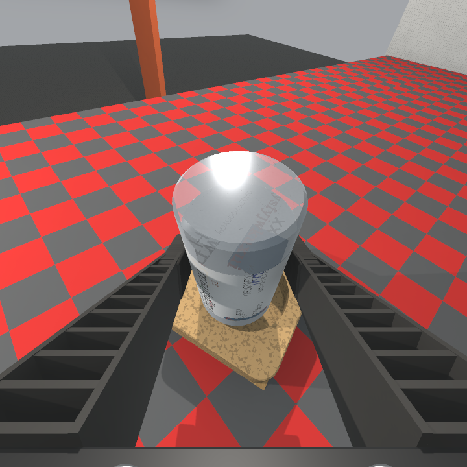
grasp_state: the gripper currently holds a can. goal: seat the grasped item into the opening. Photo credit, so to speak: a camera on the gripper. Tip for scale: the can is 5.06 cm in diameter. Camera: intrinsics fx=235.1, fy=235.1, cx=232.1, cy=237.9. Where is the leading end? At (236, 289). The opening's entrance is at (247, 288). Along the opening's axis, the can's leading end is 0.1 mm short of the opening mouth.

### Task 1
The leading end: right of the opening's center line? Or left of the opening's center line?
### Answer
Left
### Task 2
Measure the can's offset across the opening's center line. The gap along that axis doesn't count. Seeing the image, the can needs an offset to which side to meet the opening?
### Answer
The right
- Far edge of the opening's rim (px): (250, 253)
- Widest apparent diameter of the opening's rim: 82 px
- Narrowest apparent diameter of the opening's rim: 77 px
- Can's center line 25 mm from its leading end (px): (236, 274)
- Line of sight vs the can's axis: 22°
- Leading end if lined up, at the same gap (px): (247, 288)
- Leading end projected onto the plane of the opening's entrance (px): (236, 290)
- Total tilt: 0°
